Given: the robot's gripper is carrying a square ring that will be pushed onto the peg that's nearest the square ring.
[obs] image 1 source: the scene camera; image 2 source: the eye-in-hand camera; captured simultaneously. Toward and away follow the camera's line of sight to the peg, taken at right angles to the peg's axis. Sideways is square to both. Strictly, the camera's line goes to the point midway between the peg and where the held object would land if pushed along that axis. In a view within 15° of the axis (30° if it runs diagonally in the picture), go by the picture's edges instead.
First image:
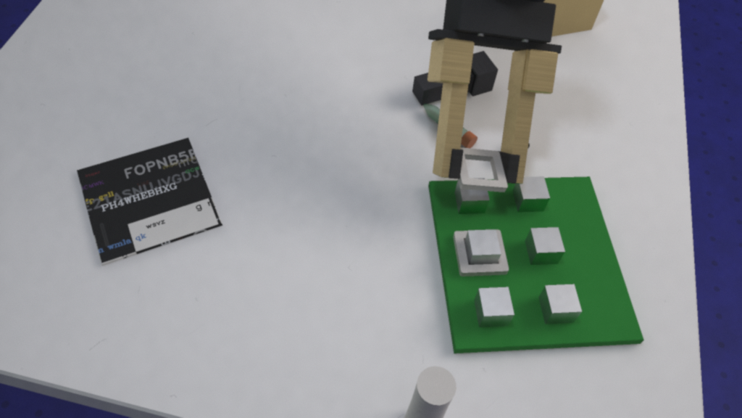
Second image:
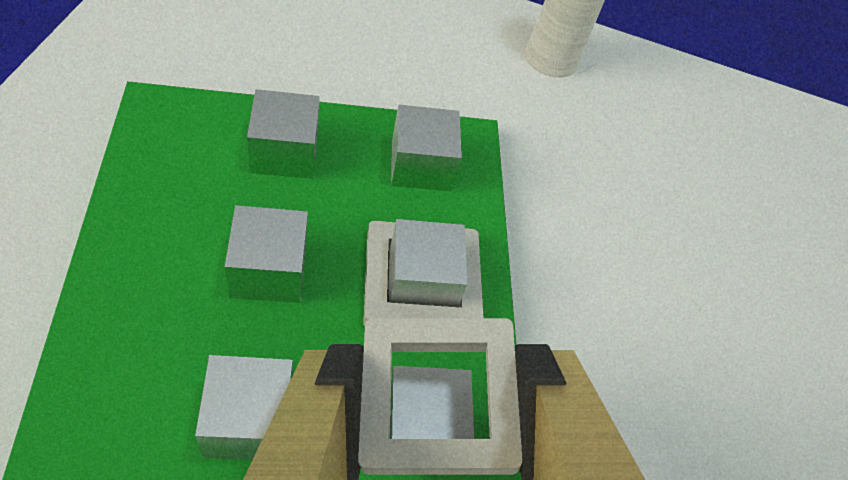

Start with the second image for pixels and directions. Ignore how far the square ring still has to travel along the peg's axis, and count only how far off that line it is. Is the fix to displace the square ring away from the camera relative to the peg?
Yes
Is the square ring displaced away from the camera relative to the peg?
No
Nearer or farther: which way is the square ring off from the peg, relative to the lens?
Nearer
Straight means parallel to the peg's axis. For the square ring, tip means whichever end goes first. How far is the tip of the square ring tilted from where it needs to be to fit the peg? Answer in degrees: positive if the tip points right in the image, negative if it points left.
+8°
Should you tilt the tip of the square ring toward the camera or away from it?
toward
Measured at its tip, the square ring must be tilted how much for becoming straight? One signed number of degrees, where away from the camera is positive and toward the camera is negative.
-5°
